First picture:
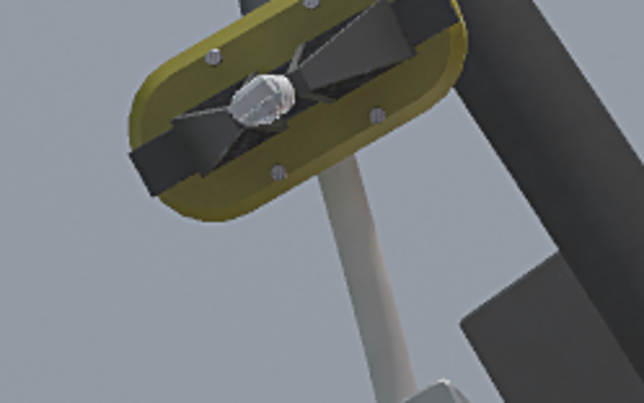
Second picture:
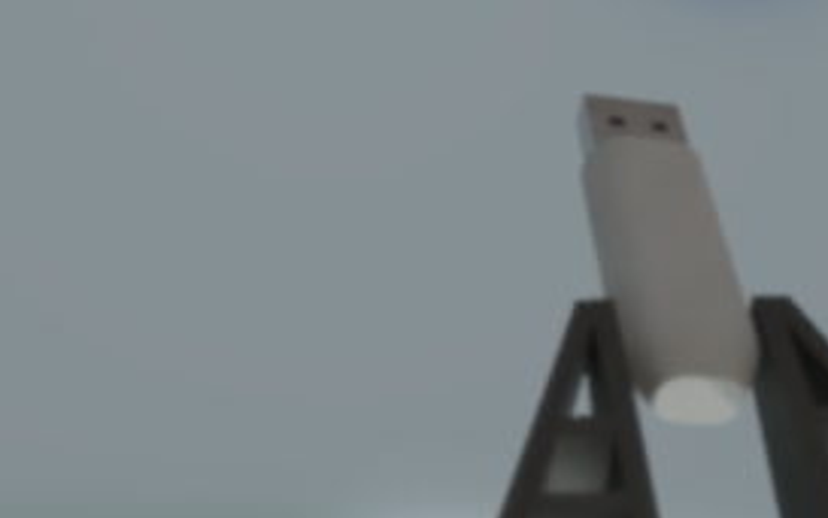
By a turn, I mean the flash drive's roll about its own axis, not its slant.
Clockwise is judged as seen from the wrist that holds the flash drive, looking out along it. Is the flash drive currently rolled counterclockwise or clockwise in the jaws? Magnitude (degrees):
Clockwise, 9°
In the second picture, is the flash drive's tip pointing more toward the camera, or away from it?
Away
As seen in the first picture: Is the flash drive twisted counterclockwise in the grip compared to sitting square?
Yes
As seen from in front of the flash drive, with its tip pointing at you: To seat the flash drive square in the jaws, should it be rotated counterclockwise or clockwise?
Clockwise
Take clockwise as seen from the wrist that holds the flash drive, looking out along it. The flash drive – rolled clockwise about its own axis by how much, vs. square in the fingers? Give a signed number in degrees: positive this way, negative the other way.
9
